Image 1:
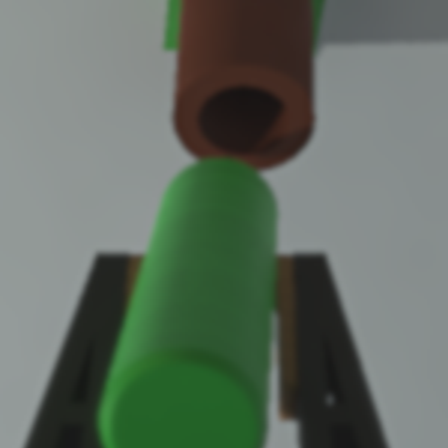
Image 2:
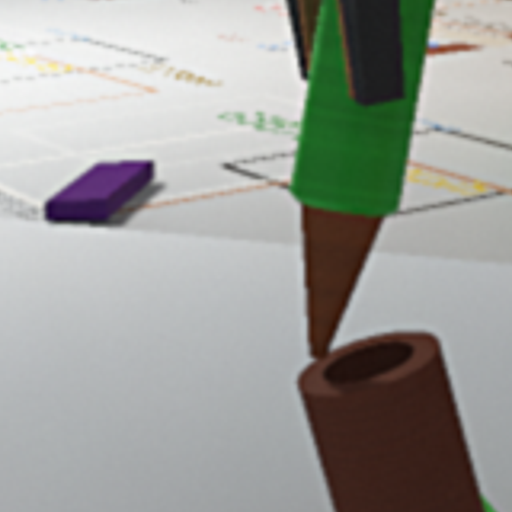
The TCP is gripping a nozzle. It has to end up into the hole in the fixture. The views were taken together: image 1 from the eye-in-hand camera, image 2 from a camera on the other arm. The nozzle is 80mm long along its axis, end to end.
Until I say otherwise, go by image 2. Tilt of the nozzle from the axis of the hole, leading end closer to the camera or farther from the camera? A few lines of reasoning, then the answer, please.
If it were straight, the nozzle would be seen about 71° from end-on
It's seen about 80° from end-on
Its back end leans 80 - 71 = 9° farther from the camera, so its leading end points closer to the camera
Final answer: Closer
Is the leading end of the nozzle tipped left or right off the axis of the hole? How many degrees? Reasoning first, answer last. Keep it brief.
Leading end at (317, 357)
30 mm back along its center line: (355, 138)
If it were straight, that would be at (257, 149)
The difference has a component of 97.5 px right
At about 7.67 px/mm, that's 97.5 / 7.67 = 12.7 mm
Its back end leans asin(12.7 / 30) = 25° that way, so its leading end points left
Final answer: Left, 25°
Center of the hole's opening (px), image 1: (243, 121)
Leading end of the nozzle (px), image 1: (227, 165)
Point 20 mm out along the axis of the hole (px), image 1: (241, 224)
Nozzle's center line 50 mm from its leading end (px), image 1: (205, 299)
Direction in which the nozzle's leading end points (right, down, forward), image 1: [0.04, -0.32, 0.95]
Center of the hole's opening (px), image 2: (368, 361)
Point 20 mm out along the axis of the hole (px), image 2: (330, 225)
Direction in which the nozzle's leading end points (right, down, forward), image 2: [-0.17, 0.99, 0.01]
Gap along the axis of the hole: 2.5 mm
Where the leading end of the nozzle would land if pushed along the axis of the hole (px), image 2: (322, 374)
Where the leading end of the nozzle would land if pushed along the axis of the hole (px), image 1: (228, 153)
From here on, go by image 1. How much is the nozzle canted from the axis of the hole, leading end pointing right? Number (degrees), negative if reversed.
2
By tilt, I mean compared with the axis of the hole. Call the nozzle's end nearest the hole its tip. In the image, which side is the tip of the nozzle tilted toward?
Right
